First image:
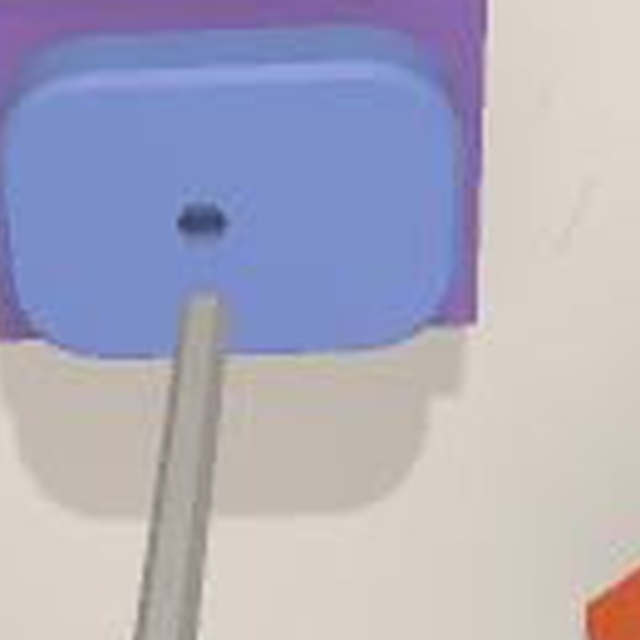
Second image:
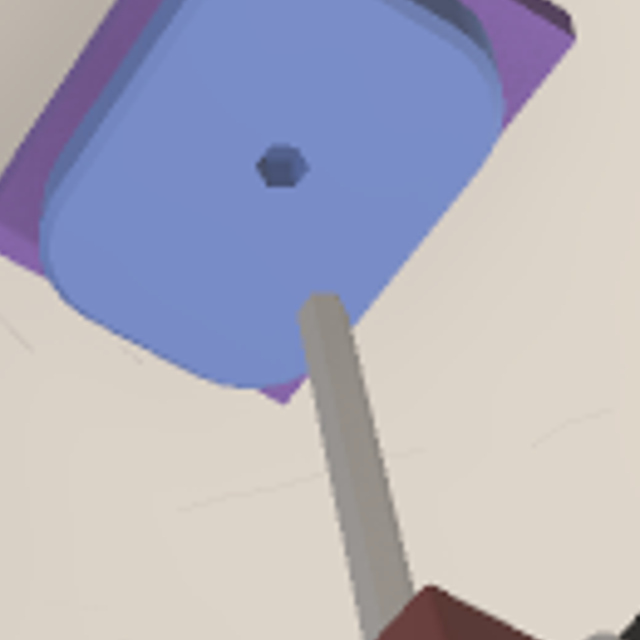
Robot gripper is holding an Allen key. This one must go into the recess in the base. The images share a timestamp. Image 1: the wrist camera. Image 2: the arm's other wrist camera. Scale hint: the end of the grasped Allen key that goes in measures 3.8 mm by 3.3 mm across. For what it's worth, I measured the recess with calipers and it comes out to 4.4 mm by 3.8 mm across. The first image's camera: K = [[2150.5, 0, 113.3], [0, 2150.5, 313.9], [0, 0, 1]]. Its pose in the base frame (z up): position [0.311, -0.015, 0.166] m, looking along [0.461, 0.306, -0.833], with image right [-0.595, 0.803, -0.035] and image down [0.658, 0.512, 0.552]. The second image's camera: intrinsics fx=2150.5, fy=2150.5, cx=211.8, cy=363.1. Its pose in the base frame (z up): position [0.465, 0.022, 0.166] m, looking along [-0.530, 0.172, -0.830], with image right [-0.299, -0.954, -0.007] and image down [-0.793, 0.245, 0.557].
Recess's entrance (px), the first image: [202, 224]
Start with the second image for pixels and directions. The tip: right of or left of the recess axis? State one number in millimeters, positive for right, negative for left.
2.4
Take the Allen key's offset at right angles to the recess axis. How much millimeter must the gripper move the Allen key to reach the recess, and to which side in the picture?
2.4 mm to the left
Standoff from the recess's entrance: 18.3 mm
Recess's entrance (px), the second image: [282, 167]
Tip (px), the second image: [322, 311]
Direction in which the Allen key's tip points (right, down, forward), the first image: [0.10, -0.51, 0.86]
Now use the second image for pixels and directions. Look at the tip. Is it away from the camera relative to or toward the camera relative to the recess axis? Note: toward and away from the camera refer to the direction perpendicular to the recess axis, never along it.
Away
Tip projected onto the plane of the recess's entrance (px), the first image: [205, 189]
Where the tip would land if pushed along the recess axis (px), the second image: [314, 190]
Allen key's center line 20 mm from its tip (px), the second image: [356, 466]
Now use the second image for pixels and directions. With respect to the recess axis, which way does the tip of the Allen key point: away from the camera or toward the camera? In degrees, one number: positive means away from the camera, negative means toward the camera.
1
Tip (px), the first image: [205, 312]
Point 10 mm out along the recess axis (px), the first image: [202, 289]
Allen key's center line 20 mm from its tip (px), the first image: [186, 462]
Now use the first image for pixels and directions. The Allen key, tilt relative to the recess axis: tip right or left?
Right
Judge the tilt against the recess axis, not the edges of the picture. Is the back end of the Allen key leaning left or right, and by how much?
Left, 4°
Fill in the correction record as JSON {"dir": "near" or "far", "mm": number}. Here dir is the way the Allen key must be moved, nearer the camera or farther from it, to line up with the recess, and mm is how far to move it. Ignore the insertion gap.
{"dir": "far", "mm": 3.3}
